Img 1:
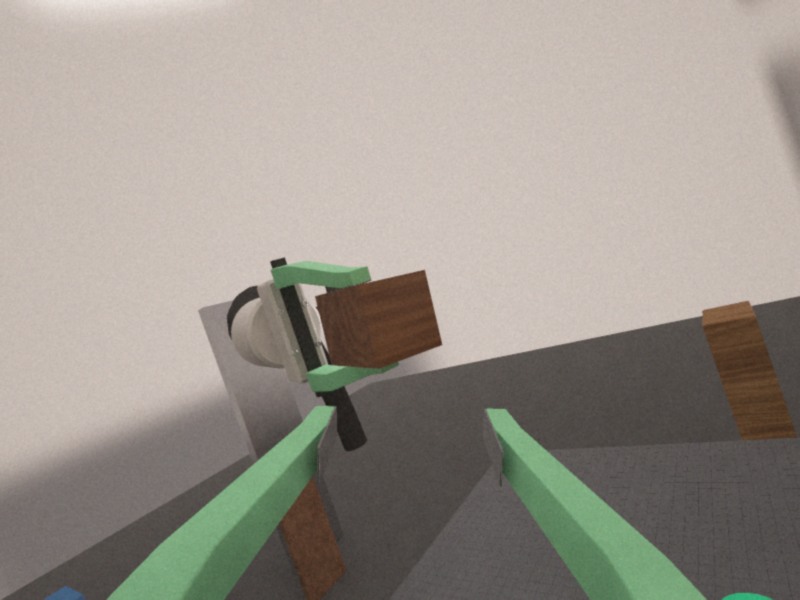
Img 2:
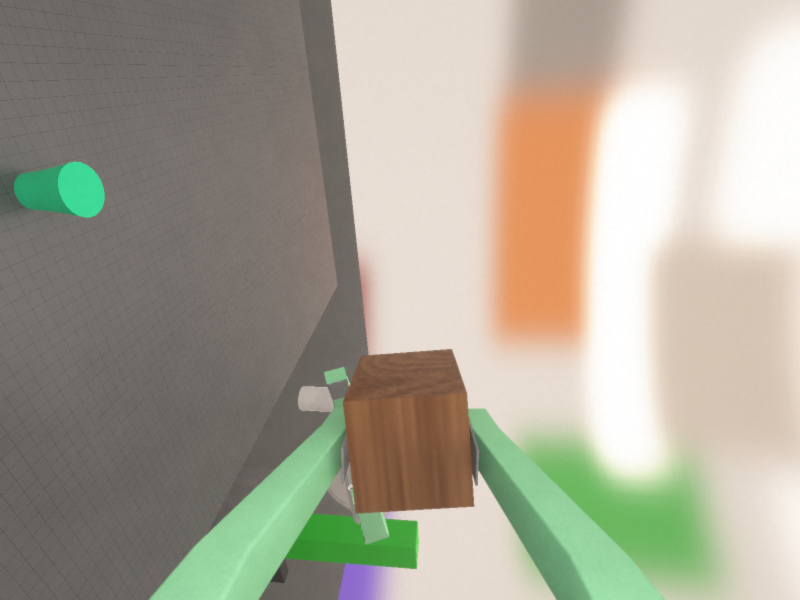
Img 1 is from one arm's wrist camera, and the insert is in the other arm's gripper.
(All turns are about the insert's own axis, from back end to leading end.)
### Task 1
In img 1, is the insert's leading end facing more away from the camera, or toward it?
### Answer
Toward
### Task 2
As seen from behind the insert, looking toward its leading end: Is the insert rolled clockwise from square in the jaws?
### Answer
No
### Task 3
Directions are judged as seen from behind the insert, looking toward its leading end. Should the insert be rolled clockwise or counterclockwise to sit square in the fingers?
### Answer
Clockwise
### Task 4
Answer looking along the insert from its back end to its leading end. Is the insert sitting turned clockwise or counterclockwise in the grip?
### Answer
Counterclockwise
